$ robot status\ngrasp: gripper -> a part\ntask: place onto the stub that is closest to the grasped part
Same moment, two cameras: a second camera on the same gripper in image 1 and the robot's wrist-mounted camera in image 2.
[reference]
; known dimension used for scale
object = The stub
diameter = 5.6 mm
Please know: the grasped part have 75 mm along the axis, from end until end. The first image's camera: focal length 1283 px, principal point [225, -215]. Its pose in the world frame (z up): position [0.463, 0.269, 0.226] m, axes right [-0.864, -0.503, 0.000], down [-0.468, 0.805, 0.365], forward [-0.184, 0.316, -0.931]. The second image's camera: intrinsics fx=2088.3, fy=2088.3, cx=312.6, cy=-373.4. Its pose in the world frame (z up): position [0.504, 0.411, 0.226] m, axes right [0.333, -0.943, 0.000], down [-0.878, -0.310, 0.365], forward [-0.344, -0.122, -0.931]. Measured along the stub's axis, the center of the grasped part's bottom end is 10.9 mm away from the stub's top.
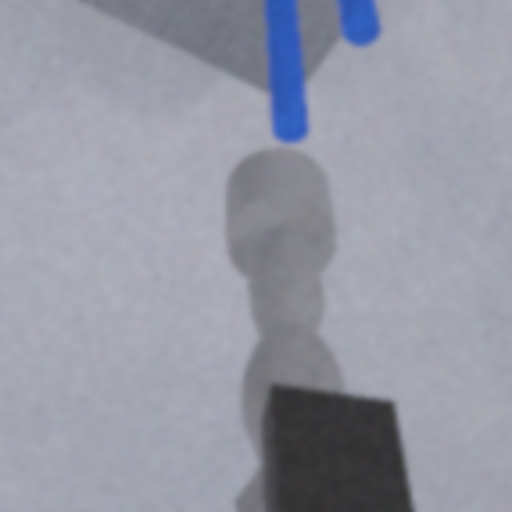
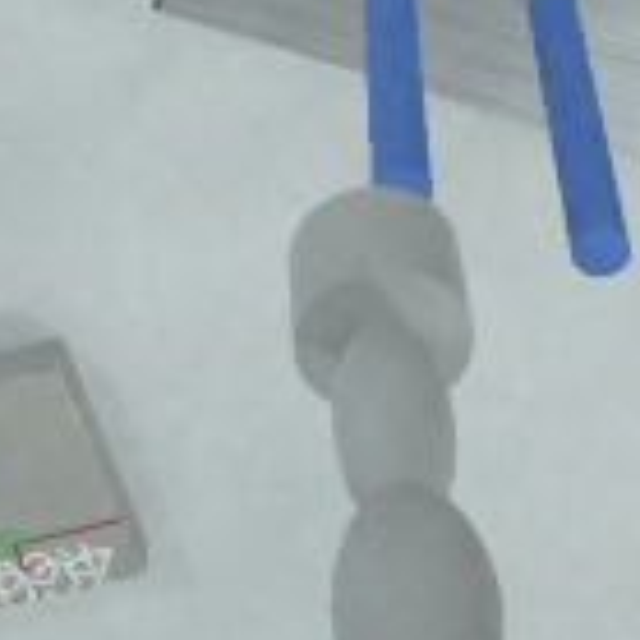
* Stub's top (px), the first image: [290, 128]
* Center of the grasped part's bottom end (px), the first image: [277, 190]
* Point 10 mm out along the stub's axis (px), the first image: [293, 172]
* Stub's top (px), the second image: [402, 194]
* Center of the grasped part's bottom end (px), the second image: [373, 255]
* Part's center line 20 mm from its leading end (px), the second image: [393, 423]
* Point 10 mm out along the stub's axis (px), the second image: [406, 265]
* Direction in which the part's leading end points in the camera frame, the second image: [-0.05, -0.36, 0.93]
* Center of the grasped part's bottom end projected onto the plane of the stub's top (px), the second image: [370, 178]
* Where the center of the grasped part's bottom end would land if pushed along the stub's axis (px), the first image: [274, 142]

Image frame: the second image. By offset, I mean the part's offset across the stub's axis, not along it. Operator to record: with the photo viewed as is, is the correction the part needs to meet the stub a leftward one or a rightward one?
Rightward

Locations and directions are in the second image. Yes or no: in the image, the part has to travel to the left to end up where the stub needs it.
No

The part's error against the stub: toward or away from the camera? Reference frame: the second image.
Toward

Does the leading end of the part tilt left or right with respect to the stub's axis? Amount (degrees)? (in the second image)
3 degrees left

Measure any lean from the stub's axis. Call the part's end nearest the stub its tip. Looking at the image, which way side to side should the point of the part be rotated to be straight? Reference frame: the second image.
Right

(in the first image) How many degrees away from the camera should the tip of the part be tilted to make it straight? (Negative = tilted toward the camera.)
-3°

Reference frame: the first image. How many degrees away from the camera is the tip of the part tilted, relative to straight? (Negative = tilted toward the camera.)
3°
